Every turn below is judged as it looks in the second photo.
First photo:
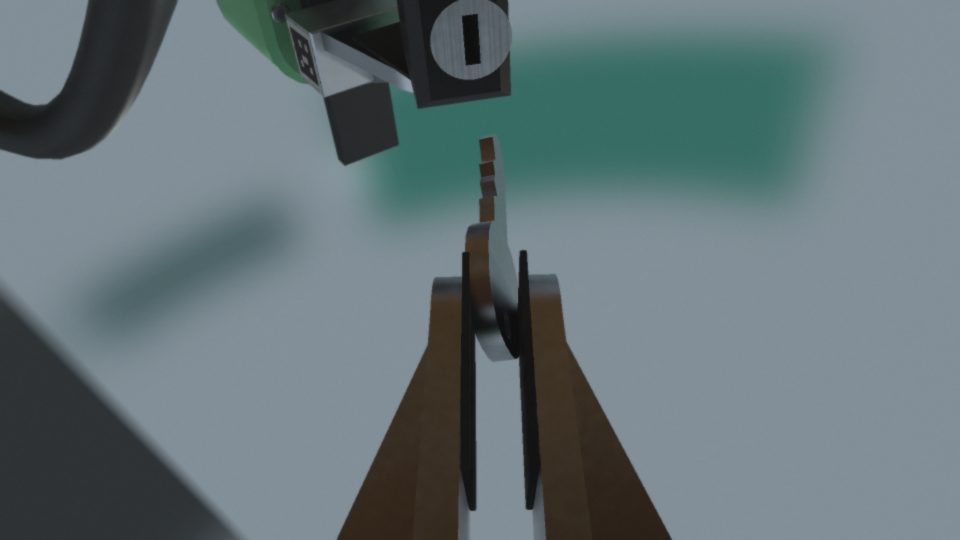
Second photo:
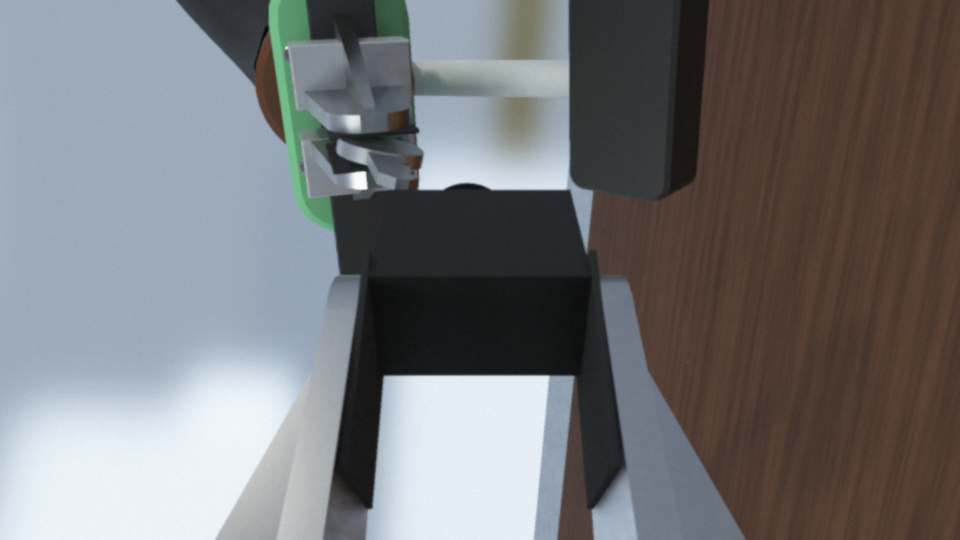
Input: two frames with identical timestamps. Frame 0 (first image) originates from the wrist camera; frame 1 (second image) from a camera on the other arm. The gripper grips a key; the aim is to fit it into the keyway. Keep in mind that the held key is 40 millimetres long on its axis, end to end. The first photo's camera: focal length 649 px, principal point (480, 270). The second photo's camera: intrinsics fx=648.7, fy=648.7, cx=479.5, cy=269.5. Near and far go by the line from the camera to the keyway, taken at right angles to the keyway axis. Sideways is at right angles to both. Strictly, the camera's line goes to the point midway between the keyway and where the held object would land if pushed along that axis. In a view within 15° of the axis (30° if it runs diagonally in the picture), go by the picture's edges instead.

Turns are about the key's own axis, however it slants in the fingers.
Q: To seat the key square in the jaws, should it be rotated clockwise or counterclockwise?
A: counterclockwise

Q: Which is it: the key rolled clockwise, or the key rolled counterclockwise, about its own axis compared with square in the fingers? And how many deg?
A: clockwise, 14°
